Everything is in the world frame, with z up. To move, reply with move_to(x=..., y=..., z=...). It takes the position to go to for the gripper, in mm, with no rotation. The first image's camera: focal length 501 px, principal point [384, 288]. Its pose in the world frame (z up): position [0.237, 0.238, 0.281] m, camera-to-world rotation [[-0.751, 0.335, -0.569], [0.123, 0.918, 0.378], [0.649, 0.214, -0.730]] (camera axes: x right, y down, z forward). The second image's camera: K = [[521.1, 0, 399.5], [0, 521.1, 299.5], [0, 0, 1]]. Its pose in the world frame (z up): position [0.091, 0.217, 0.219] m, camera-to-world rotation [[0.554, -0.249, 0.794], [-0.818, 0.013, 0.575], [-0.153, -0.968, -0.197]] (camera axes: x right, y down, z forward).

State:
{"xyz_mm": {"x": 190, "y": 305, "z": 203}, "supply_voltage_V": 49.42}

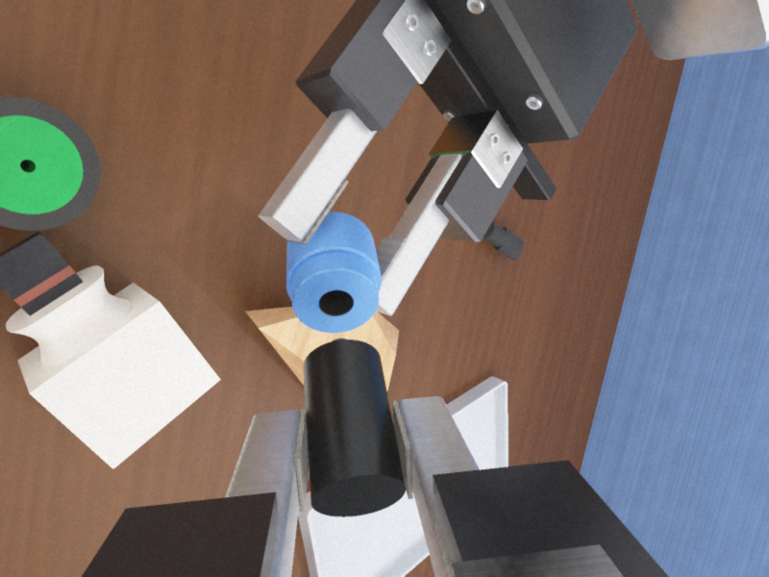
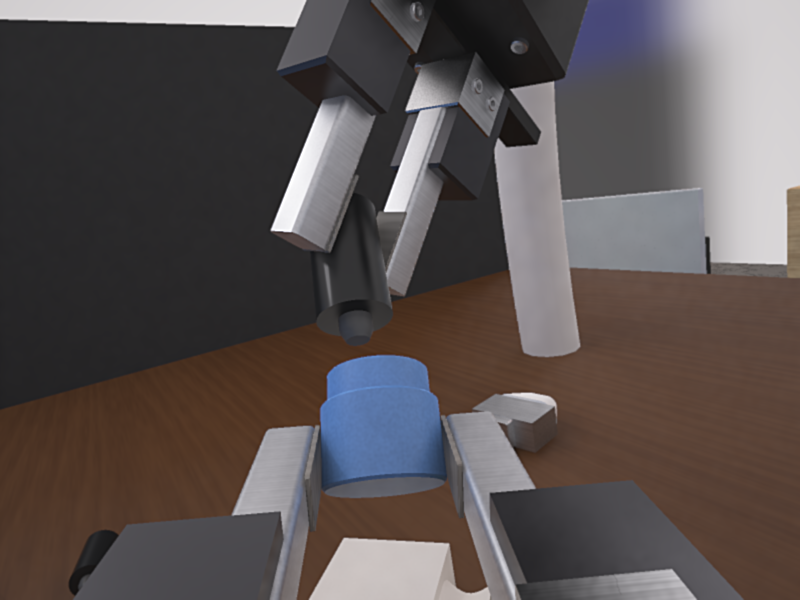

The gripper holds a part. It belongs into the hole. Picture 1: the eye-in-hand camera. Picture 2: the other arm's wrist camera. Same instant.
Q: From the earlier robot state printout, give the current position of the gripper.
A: {"x": 190, "y": 305, "z": 203}
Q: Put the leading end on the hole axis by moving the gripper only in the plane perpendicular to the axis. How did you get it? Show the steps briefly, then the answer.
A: Now at {"x": 190, "y": 305, "z": 203}
Move by {"x": 1, "y": -5, "z": 2}
x: 190 + 1 = 191
y: 305 - 5 = 300
z: 203 + 2 = 205
=> move_to(x=191, y=300, z=205)
